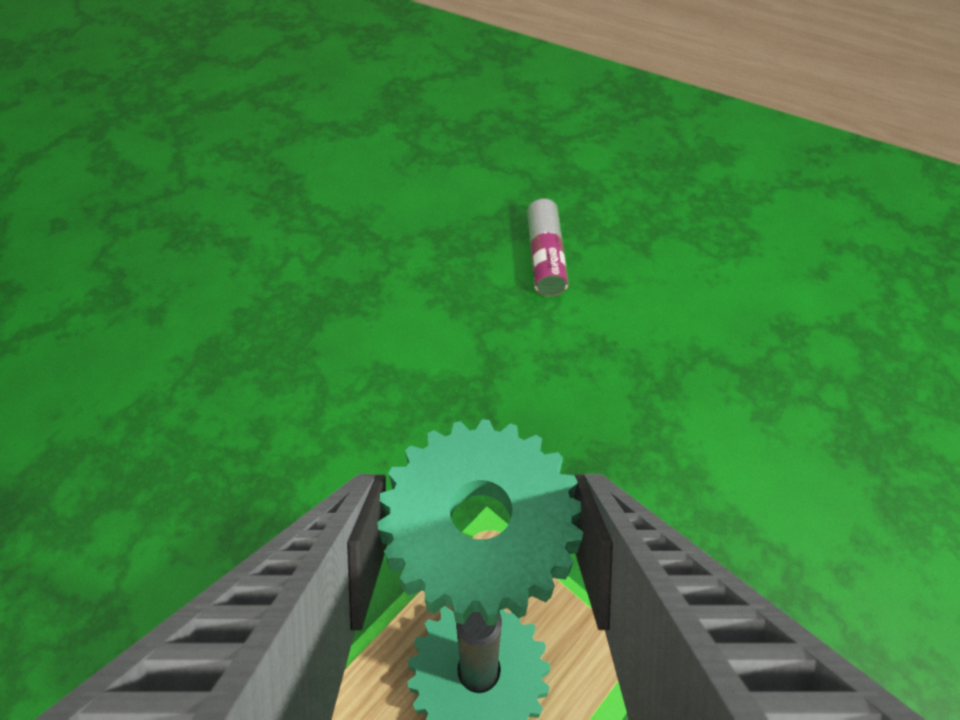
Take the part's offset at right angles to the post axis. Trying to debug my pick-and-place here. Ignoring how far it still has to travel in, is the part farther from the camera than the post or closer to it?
Farther
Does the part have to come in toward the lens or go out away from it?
in
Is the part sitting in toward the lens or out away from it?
out
